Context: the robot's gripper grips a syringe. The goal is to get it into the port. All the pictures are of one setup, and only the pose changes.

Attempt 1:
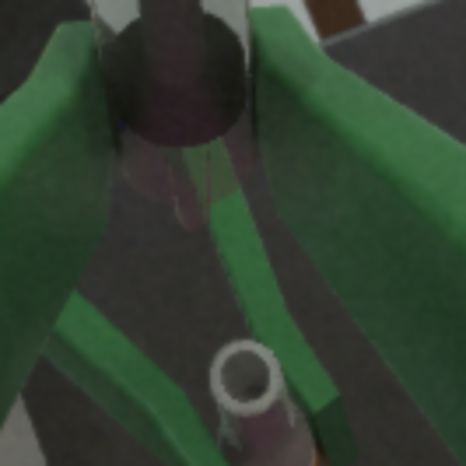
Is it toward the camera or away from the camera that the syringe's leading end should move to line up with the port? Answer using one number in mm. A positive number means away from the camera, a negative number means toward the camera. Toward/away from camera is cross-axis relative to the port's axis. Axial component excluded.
1
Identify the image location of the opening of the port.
[245, 375]

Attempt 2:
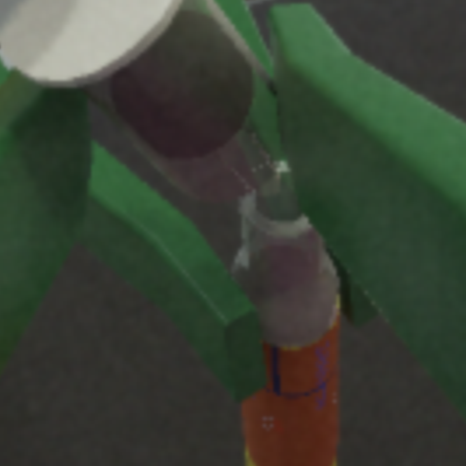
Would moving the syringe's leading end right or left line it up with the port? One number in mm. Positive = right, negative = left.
2
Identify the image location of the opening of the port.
[281, 196]

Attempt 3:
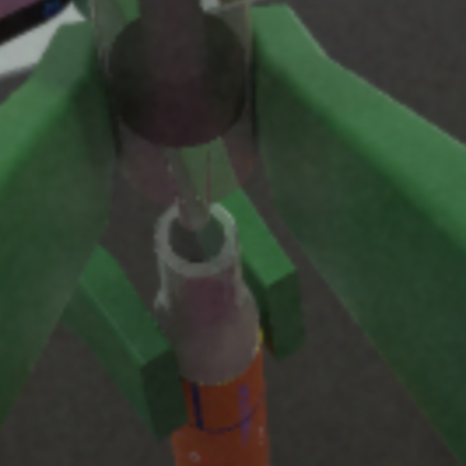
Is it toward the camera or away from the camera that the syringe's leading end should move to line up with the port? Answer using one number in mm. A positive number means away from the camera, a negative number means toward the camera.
0
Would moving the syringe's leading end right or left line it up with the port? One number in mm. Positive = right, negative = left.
0
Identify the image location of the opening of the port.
[196, 235]

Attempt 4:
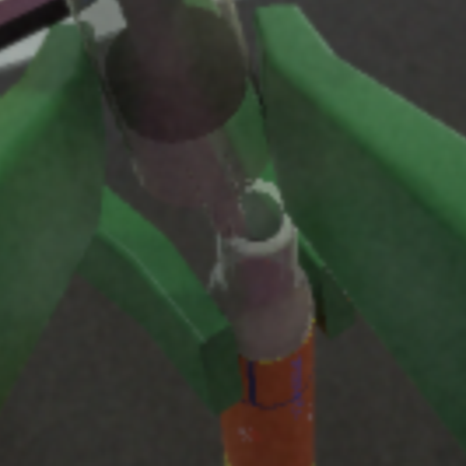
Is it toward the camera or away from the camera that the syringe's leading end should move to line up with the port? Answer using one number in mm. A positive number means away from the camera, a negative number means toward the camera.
6
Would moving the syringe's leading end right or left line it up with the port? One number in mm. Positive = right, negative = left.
4
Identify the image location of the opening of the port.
[255, 215]

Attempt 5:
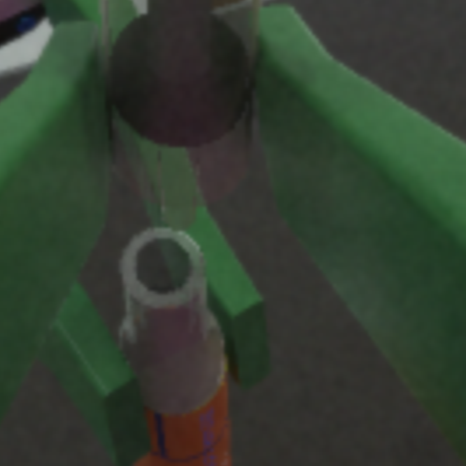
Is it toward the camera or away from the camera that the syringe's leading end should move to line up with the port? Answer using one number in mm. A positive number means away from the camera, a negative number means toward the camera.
-3
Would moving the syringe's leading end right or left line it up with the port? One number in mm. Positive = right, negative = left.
-3
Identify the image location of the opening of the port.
[162, 265]

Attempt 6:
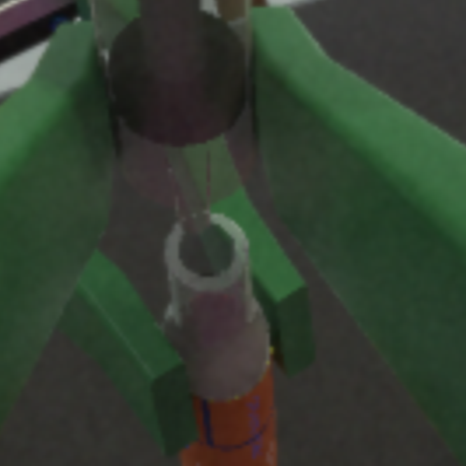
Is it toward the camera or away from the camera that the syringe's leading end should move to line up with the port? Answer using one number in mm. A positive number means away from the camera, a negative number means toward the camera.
-1
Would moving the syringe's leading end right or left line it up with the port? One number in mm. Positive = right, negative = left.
1
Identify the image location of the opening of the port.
[206, 248]

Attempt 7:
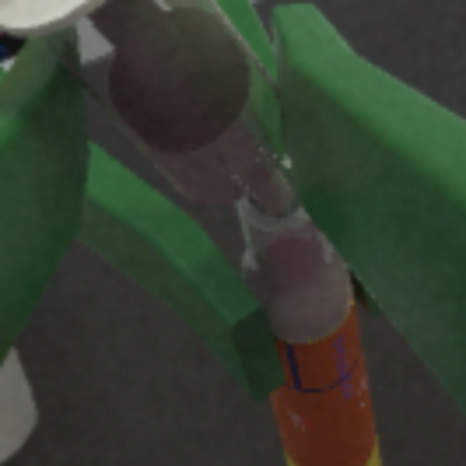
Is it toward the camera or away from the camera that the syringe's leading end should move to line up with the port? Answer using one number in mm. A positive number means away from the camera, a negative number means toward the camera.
2
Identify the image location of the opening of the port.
[276, 190]
